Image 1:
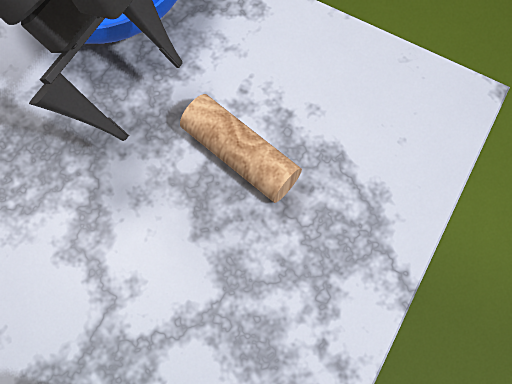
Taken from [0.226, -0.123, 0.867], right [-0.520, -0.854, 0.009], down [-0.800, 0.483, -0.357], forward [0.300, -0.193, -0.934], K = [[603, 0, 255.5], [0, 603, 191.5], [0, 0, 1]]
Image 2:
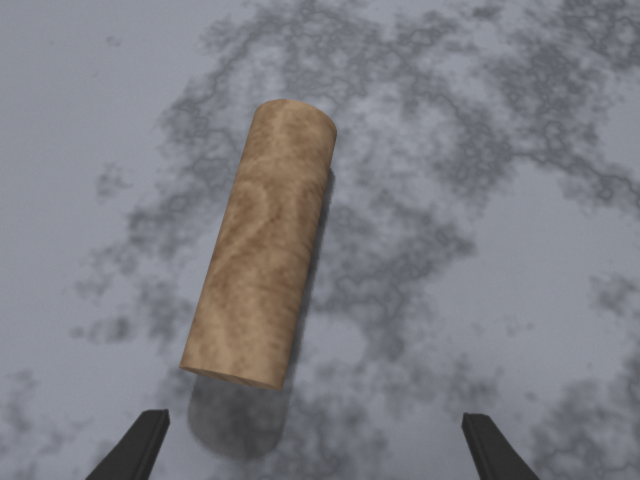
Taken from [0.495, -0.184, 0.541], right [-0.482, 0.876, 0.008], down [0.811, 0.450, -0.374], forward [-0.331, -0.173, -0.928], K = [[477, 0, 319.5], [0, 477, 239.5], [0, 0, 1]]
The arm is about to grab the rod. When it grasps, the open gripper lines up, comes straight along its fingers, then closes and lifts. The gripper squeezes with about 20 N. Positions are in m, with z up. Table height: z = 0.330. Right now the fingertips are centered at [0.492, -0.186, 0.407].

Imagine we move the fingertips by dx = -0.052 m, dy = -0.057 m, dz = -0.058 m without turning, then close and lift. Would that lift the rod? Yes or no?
Yes

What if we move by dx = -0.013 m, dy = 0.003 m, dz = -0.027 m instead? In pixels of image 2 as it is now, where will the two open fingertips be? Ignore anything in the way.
[223, 385] and [460, 389]

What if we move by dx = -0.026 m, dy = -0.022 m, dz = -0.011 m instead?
[171, 300] and [419, 304]

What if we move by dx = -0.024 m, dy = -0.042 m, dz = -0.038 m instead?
[143, 299] and [351, 302]

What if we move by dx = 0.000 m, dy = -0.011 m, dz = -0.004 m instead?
[142, 396] and [421, 399]

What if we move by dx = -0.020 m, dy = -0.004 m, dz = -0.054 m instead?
[231, 366] and [432, 369]
